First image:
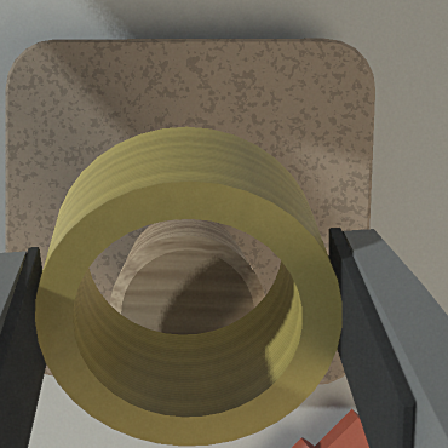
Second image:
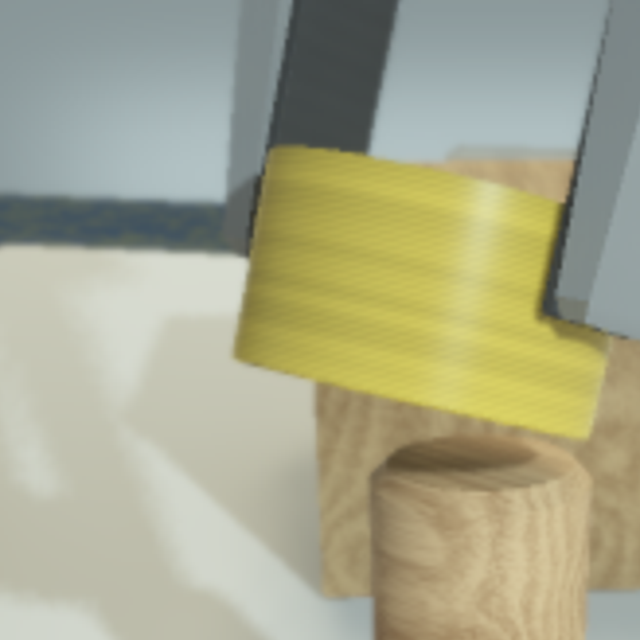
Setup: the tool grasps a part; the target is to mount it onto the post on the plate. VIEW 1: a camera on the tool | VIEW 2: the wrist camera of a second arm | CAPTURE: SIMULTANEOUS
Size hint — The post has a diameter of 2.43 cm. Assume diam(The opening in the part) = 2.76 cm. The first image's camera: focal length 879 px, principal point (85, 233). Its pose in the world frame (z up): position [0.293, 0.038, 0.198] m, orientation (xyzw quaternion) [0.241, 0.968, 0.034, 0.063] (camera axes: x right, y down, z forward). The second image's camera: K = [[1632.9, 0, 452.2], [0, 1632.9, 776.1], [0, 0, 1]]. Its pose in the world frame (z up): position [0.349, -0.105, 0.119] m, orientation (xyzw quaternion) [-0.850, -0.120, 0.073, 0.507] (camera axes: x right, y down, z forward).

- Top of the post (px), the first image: (187, 316)
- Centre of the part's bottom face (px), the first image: (183, 250)
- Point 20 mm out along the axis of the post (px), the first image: (188, 344)
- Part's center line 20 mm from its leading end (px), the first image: (186, 323)
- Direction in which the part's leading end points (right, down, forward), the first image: [0.08, -0.42, 0.90]
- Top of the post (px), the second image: (480, 461)
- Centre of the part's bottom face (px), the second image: (410, 400)
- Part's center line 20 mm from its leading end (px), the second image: (453, 196)
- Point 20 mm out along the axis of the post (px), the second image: (481, 271)
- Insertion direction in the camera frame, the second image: [0.00, 0.88, 0.47]
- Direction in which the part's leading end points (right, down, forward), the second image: [-0.22, 0.95, 0.23]
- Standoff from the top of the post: 9.0 mm
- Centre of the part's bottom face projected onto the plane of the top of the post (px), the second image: (412, 486)
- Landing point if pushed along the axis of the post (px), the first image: (183, 244)
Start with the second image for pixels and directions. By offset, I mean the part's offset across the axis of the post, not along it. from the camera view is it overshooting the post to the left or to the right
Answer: to the left
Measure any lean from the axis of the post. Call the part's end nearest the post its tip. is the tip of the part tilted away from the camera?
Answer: no
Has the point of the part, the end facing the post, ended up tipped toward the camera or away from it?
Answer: Toward the camera
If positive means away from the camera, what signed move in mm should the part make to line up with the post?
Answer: +8.4 mm
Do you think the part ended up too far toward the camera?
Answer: Yes
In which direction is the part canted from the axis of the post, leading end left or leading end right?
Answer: Left
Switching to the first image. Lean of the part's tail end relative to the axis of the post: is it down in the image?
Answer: Yes
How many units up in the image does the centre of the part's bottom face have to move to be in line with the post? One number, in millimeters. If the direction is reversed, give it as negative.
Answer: -11.0
